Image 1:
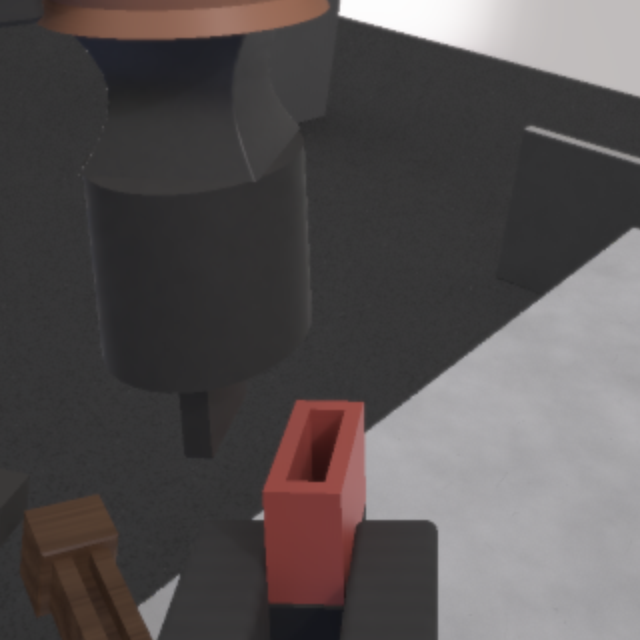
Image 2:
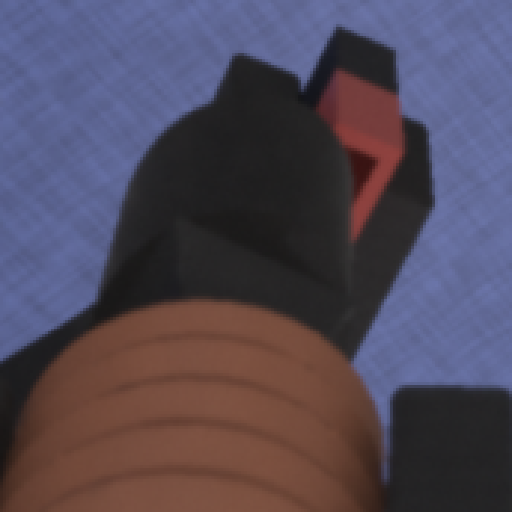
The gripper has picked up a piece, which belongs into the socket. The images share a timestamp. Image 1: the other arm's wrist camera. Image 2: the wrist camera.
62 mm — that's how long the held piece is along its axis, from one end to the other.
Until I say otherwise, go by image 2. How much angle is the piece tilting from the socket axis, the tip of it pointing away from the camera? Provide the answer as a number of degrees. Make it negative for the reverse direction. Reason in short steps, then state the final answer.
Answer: If it were straight, the piece would be seen about 28° from end-on
It's seen about 30° from end-on
Its tail end leans 30 - 28 = 2° away from the camera, so its tip points toward the camera
Final answer: -2
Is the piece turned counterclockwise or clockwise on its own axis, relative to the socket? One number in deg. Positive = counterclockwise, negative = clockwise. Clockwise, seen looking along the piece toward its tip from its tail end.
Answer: -3
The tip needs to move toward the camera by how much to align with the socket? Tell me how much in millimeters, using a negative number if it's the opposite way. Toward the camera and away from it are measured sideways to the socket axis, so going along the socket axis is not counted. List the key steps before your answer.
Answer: Image 2: tip at (245, 146), socket at (333, 205)
Image 1: tip at (217, 425), socket at (317, 443)
Let g be the gap along the axis, d the offset away from image 2's camera, and s the offset to the right in image 2
s ≈ -8.9 mm
In image 2 it looks -5.7 mm out along the axis: 0.5 g + 0.86 d + 0.05 s = -5.7
In image 1 it looks 2.5 mm out along the axis: 0.85 g - 0.51 d + 0.11 s = 2.5
Solving: g = 0.3 mm, d = -6.3 mm
Final answer: -6.3
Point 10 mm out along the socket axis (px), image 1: (313, 351)
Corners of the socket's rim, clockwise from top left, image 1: (310, 409), (344, 410), (325, 481), (285, 480)
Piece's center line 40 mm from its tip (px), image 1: (189, 42)
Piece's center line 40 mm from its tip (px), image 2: (205, 430)
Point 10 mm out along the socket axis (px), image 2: (333, 261)
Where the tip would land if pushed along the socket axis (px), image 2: (246, 144)
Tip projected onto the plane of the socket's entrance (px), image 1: (217, 428)
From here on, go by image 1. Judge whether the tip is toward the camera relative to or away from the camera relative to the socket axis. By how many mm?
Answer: Away, 4.8 mm
